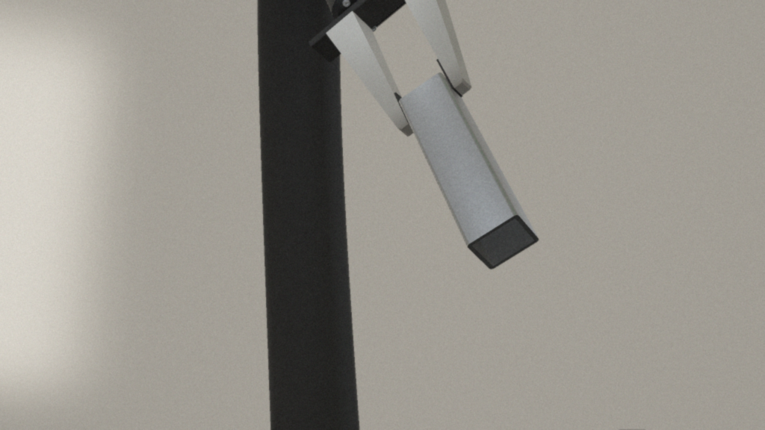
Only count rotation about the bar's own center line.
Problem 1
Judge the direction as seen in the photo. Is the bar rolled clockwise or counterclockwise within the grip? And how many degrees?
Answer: clockwise, 5 degrees

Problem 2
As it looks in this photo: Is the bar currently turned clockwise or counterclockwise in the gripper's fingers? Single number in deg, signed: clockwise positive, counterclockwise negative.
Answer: 5

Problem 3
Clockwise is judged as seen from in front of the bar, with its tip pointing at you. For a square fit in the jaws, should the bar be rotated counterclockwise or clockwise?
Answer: counterclockwise

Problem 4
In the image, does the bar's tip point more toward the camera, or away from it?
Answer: toward
